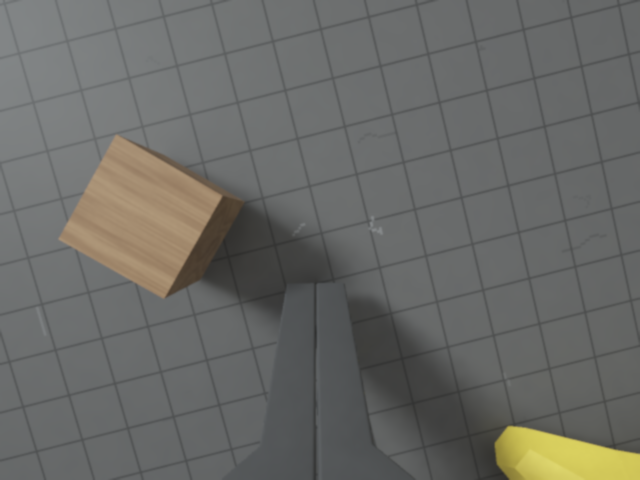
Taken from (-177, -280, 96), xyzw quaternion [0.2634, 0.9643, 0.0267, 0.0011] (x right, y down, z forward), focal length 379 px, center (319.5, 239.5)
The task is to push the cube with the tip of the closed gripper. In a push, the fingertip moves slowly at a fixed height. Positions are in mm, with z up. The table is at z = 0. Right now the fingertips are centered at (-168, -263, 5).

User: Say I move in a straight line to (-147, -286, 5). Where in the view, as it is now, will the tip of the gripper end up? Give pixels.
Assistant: (194, 259)

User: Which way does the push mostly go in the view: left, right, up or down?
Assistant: left

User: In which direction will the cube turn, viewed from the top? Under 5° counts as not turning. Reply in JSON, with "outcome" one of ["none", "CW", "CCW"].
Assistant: {"outcome": "CW"}
